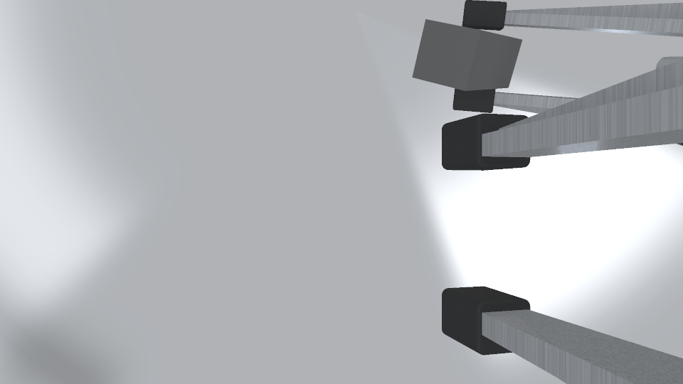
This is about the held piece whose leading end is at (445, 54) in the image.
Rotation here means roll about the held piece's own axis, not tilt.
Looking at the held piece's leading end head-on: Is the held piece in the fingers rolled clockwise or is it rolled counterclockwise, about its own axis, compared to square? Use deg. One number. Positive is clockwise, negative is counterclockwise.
9
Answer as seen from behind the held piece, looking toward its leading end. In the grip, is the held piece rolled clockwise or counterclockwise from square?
counterclockwise
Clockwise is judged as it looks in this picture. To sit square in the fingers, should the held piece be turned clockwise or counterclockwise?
counterclockwise
